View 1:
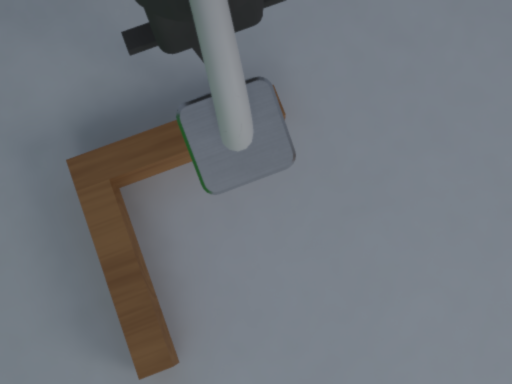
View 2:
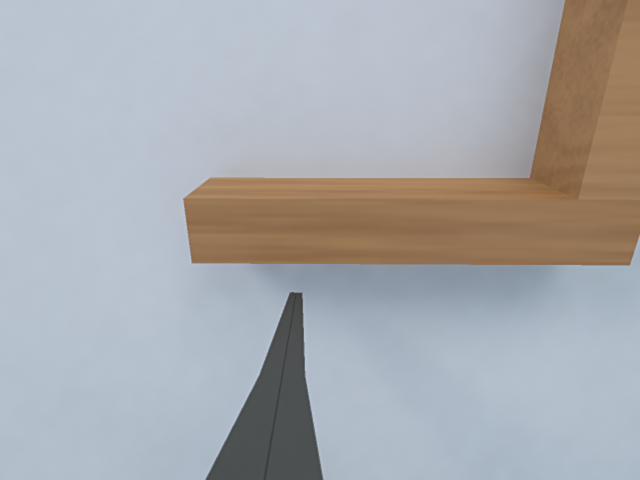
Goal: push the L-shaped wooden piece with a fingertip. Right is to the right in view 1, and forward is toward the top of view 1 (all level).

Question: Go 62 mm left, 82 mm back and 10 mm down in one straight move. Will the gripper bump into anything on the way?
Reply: Yes
